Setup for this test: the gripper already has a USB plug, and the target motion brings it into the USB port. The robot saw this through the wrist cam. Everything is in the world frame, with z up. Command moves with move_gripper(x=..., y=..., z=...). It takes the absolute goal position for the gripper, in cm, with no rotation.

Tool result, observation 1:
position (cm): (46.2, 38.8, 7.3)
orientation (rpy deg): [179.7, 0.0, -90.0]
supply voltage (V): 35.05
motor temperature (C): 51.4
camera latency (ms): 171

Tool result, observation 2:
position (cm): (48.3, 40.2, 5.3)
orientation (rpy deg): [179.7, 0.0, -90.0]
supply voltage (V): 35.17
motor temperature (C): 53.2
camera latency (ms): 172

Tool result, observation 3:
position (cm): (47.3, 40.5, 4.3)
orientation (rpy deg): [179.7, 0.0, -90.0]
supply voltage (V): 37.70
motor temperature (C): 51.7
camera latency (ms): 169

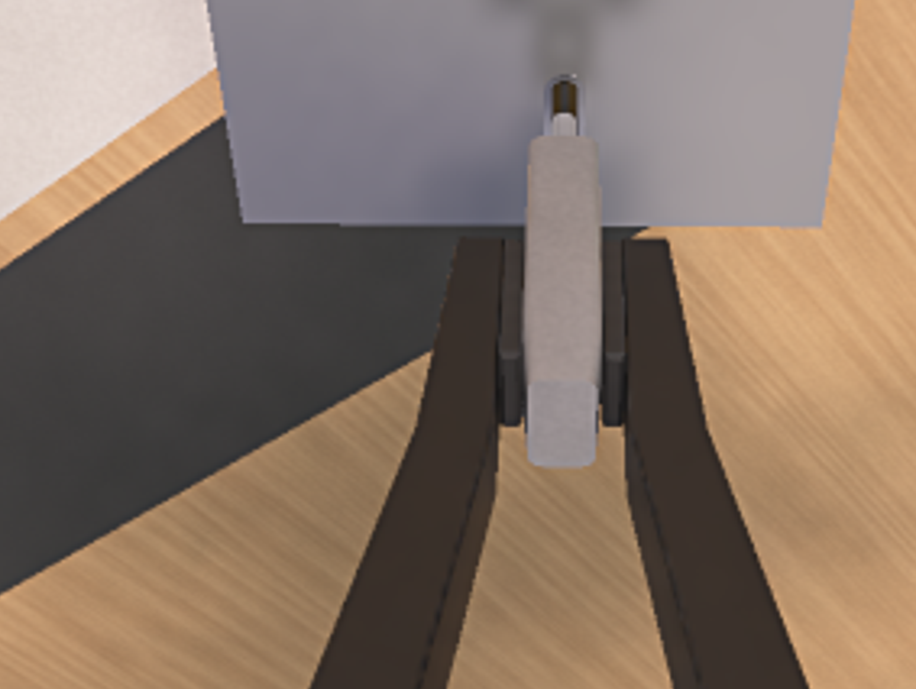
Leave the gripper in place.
move_gripper(x=47.3, y=40.5, z=4.3)

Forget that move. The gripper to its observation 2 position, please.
move_gripper(x=48.3, y=40.2, z=5.3)

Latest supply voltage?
37.70 V
